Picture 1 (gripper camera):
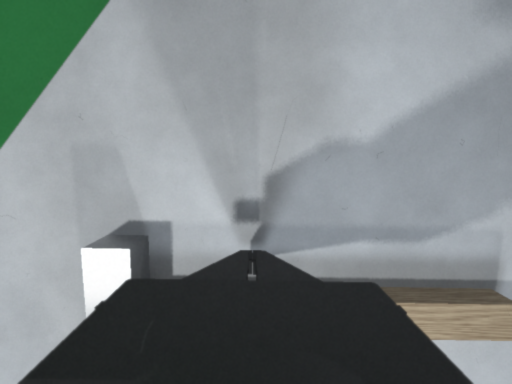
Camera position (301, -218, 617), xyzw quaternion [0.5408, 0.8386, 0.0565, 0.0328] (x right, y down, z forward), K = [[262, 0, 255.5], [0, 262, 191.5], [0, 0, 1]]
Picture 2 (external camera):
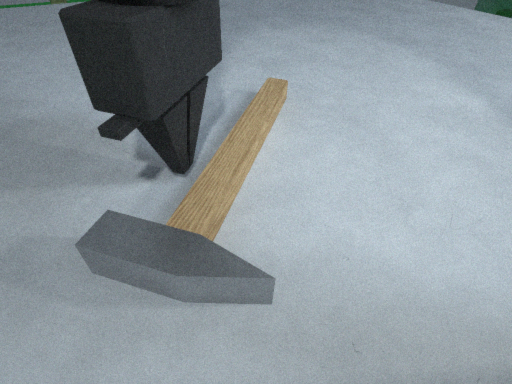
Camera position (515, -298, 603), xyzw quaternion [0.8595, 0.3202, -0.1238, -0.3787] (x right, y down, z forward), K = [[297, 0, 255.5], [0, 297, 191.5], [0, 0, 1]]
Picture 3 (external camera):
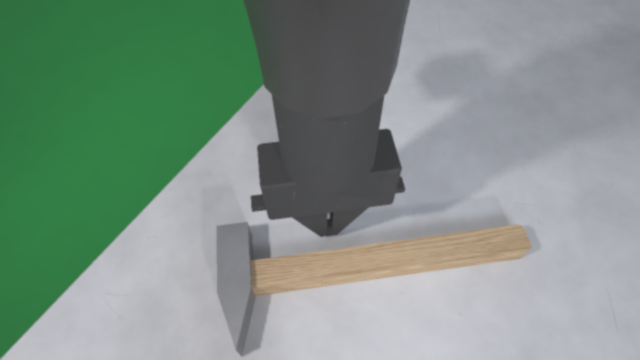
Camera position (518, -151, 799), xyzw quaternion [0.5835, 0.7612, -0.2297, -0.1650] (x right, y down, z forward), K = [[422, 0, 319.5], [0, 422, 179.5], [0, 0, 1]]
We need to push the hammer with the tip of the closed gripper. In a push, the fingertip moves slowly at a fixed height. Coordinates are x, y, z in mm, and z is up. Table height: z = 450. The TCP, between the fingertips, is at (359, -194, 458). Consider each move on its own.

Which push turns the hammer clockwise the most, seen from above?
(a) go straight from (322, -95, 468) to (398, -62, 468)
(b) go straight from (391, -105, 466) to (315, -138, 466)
(a)
